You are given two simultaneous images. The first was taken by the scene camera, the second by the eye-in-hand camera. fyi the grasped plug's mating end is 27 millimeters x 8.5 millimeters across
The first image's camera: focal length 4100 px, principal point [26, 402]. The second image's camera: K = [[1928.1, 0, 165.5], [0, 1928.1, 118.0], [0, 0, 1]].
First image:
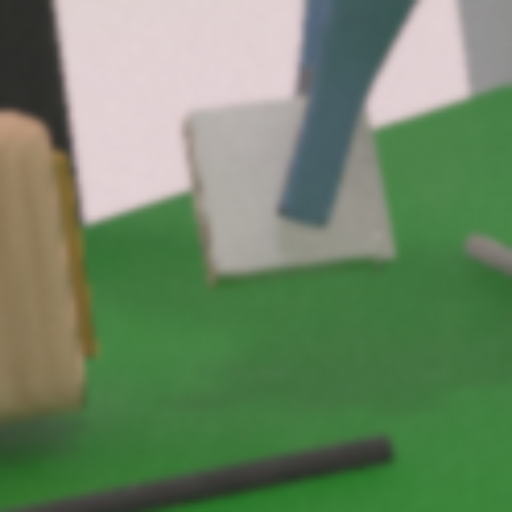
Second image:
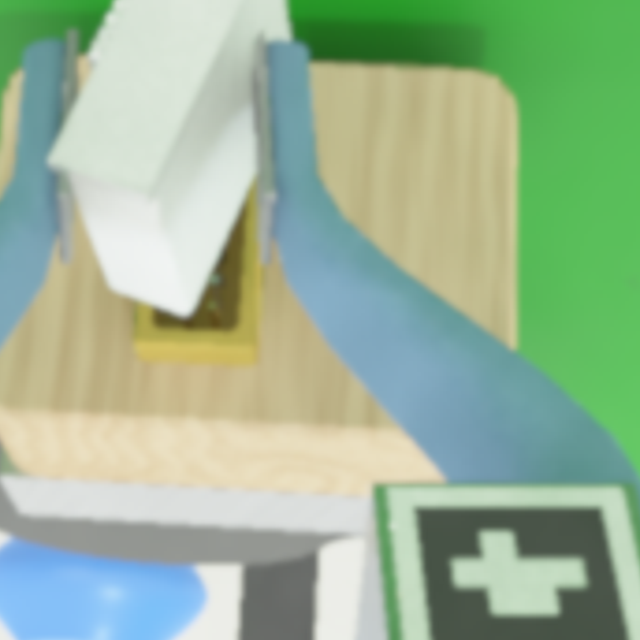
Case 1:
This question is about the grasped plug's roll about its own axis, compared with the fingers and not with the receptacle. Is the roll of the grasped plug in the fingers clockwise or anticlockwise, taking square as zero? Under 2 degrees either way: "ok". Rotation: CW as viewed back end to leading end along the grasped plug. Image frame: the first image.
clockwise
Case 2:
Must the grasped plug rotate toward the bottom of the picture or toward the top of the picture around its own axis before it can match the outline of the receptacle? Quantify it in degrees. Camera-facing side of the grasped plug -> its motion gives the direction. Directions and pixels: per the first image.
down, 19 degrees
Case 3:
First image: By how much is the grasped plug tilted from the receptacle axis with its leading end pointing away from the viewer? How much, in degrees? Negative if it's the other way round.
-3
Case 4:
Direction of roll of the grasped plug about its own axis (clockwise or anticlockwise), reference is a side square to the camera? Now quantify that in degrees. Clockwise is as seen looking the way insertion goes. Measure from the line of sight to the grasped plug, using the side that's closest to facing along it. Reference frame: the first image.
clockwise, 15 degrees
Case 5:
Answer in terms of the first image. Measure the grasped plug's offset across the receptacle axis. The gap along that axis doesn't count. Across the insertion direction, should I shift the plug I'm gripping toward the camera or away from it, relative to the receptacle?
I should shift it away from the camera.
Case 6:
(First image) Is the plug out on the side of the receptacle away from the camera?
No
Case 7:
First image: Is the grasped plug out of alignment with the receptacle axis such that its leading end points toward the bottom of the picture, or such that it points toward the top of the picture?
up
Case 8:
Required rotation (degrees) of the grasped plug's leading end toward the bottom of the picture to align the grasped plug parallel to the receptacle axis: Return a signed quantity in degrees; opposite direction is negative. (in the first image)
+2
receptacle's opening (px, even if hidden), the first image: [79, 253]
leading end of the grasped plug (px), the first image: [198, 199]
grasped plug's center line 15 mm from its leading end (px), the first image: [292, 187]
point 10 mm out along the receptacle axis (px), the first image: [142, 243]
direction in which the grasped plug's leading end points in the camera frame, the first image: [-0.98, 0.14, -0.13]
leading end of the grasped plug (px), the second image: [204, 180]
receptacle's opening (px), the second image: [204, 207]
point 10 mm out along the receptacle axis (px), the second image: [197, 169]
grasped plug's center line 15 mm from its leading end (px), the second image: [186, 107]
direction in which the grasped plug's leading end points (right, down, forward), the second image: [0.13, 0.46, 0.88]
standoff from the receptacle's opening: 19 mm
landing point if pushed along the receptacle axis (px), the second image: [217, 255]
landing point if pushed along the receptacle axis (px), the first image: [75, 219]
